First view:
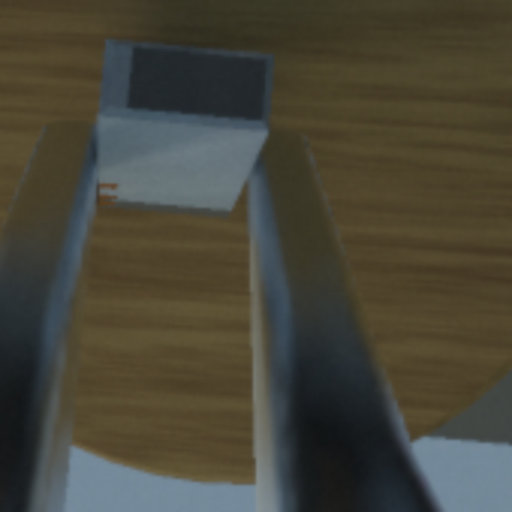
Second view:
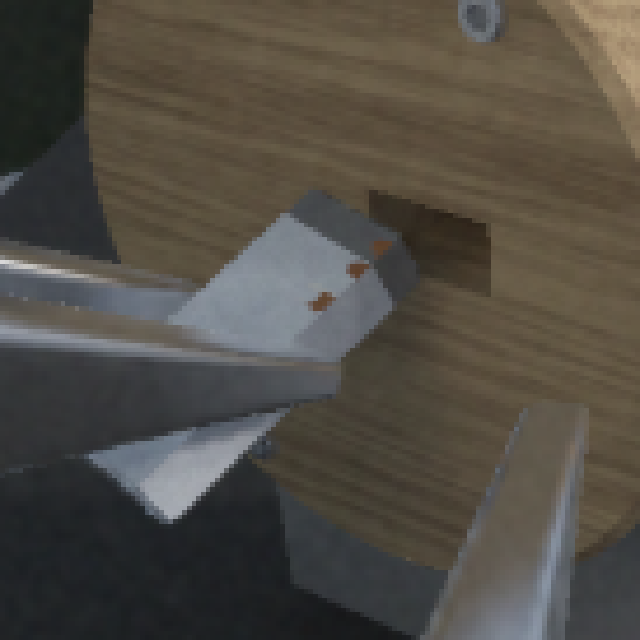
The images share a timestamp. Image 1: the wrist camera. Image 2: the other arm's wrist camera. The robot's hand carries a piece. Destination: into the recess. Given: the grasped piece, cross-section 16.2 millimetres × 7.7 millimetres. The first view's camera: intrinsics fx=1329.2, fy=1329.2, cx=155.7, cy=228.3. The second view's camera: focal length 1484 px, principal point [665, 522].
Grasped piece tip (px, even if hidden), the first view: [165, 183]
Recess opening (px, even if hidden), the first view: [119, 168]
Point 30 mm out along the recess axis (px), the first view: [59, 223]
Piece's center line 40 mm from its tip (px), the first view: [185, 91]
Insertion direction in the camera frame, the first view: [0.19, -0.24, 0.95]
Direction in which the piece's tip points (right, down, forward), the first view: [-0.04, 0.19, 0.98]
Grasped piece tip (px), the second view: [371, 230]
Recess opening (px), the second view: [429, 242]
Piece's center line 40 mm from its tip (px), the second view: [127, 458]
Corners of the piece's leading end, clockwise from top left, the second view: [323, 190], [402, 235], [420, 269], [342, 224]
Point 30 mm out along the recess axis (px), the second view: [256, 342]
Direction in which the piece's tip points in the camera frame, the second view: [0.64, -0.71, 0.29]
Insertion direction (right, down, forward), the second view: [0.51, -0.50, 0.70]
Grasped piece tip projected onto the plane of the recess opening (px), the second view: [386, 222]
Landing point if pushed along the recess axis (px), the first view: [169, 179]

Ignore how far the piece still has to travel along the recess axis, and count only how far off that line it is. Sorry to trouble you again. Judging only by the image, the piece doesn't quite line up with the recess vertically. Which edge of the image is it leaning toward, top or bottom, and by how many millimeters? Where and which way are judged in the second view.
Top, 5 mm

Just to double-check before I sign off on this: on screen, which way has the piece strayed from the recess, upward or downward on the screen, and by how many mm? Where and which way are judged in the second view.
Upward, 5 mm

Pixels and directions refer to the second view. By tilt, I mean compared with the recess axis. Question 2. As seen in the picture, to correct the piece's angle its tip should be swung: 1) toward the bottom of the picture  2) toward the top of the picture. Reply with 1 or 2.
1

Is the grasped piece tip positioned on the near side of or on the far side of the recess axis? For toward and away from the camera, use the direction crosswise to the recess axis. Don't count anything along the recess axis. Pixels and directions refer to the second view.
Far side

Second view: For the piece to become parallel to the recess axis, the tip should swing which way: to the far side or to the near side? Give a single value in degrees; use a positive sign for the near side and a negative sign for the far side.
-25

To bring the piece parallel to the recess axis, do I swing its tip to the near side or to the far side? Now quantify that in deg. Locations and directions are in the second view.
Far side, 25°

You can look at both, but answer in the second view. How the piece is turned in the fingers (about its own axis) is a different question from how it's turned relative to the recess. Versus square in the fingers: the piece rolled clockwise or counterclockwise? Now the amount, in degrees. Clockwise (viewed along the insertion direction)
Clockwise, 3°
